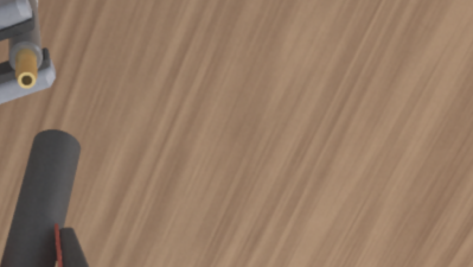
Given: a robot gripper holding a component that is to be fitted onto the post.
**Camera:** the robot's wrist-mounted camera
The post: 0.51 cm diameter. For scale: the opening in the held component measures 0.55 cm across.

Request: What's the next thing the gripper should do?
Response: Tilt the component's tail end 15 deg right and 22 deg toward the camera, pivoting on its leading end. Shift the component 5 mm left and 3 mm away from the camera. Then guide it straight on.
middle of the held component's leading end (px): (57, 144)
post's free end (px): (26, 80)
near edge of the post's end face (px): (26, 72)
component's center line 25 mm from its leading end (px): (30, 254)
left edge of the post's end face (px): (18, 81)
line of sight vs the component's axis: 50 deg
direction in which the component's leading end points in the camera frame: [0.17, -0.79, 0.59]
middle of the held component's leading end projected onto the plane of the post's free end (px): (48, 64)
